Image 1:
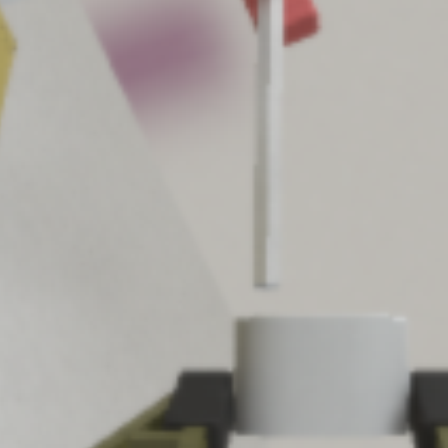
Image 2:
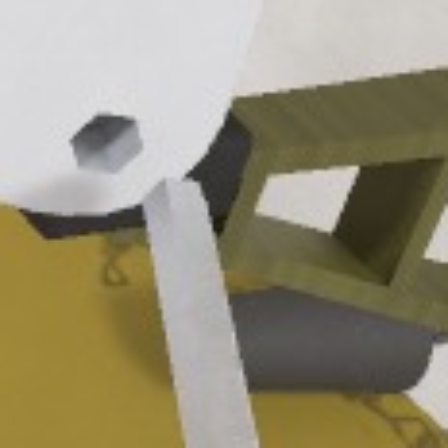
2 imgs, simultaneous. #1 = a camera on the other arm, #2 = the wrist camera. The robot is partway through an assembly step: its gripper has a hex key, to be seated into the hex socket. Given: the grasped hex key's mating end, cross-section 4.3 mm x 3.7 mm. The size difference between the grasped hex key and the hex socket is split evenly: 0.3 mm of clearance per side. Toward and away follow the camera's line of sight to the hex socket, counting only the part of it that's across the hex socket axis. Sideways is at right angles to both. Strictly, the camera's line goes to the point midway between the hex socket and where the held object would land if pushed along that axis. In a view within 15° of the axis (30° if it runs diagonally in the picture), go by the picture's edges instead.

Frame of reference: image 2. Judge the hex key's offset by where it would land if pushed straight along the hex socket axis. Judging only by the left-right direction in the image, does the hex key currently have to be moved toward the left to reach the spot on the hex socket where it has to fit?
Yes
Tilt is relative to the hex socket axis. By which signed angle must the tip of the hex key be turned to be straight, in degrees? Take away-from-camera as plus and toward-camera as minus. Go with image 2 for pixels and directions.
-4°
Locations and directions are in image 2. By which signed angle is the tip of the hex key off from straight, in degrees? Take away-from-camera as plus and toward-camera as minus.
+4°
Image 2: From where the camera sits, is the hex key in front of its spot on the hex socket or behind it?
behind
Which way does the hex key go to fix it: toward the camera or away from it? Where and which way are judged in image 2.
Toward the camera, 3 mm.
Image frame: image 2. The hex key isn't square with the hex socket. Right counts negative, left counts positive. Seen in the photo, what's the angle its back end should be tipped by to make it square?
-6°
